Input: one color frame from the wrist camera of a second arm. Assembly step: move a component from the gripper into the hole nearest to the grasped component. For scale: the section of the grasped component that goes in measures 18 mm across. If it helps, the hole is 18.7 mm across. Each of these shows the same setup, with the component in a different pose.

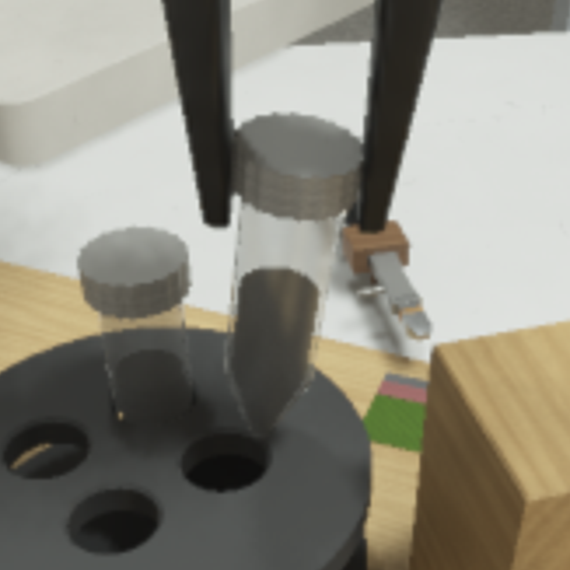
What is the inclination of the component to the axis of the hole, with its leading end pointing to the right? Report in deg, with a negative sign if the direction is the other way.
-8
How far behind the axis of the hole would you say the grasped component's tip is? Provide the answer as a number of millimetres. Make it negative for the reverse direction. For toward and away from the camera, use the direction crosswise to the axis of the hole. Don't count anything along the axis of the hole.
5.1
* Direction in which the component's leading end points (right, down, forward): [-0.11, 0.67, 0.74]

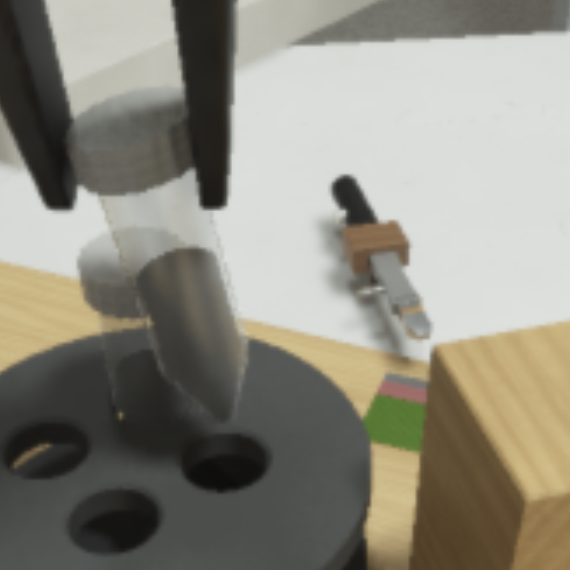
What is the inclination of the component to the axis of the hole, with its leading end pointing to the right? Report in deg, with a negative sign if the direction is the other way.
10
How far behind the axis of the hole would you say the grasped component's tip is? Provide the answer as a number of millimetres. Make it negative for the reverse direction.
2.4
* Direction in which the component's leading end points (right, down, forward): [0.22, 0.68, 0.70]

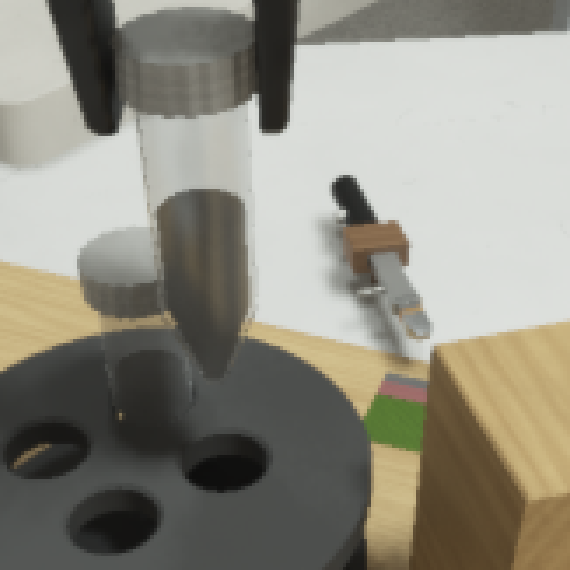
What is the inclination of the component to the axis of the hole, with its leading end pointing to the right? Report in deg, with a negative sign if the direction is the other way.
0
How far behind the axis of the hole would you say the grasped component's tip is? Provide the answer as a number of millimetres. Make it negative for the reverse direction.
-0.2
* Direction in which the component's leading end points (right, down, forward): [0.04, 0.68, 0.73]

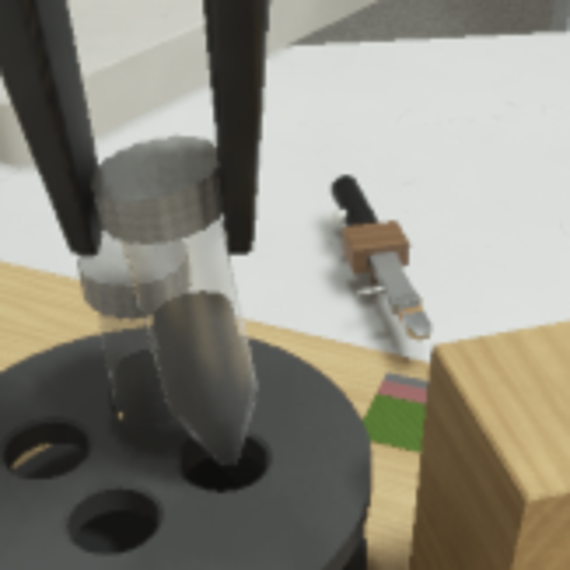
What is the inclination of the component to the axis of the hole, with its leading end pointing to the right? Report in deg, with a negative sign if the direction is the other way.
7
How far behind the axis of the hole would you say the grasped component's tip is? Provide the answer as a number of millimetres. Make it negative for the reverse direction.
-1.9
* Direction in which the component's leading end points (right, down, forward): [0.16, 0.69, 0.71]

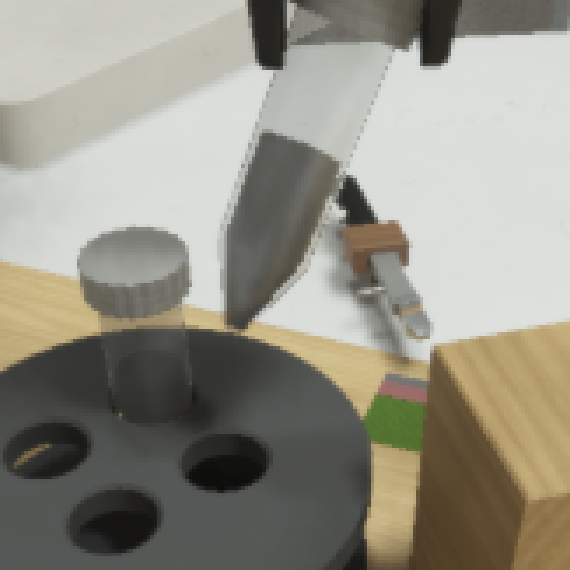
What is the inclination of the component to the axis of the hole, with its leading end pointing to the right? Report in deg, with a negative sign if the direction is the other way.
-24
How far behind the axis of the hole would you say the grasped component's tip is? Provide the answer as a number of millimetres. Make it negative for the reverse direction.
5.2
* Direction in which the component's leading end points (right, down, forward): [-0.35, 0.80, 0.48]

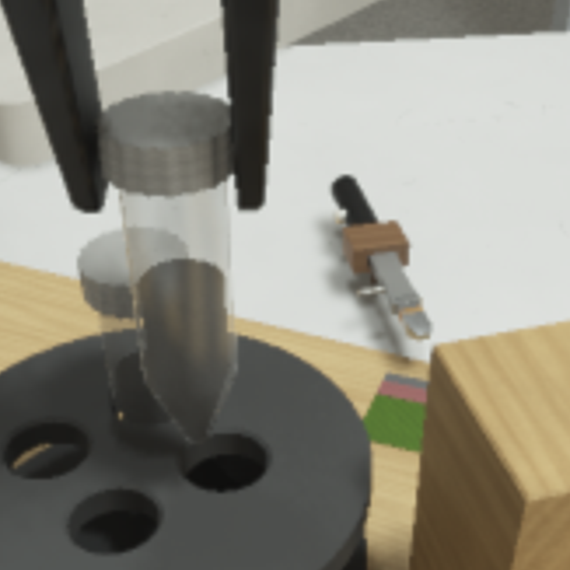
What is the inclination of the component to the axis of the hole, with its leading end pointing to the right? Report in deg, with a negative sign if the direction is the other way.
-1
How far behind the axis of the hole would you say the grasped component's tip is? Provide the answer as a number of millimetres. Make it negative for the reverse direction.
-3.7
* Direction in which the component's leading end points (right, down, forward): [0.03, 0.71, 0.70]

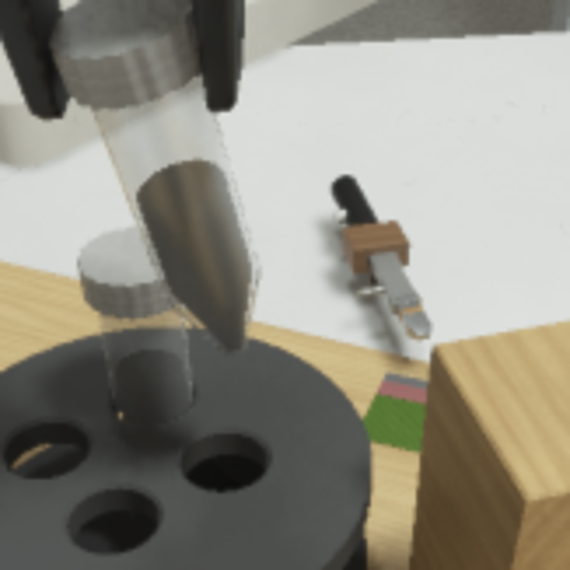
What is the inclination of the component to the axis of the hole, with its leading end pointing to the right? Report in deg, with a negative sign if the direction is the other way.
11
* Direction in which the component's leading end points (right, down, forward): [0.23, 0.59, 0.78]

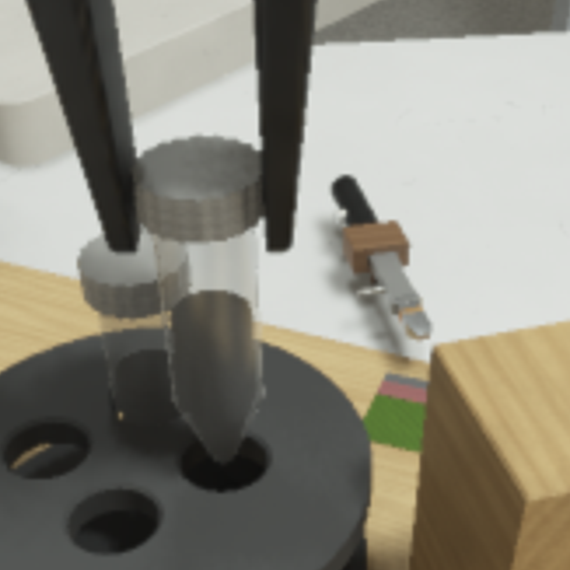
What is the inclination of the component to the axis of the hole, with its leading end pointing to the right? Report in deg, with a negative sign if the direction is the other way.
0
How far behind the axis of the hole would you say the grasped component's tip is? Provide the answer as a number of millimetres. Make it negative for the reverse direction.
0.0
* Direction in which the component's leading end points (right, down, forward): [0.04, 0.68, 0.73]
